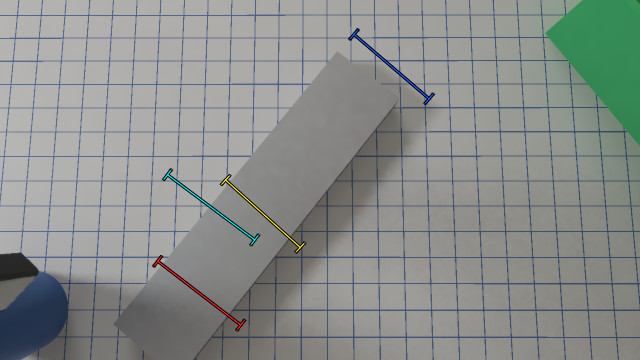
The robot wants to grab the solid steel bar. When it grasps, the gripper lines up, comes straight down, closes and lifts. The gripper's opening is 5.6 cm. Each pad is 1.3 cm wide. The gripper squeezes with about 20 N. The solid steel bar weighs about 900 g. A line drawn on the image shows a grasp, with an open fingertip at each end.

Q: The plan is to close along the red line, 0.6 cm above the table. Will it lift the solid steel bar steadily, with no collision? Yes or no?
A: No
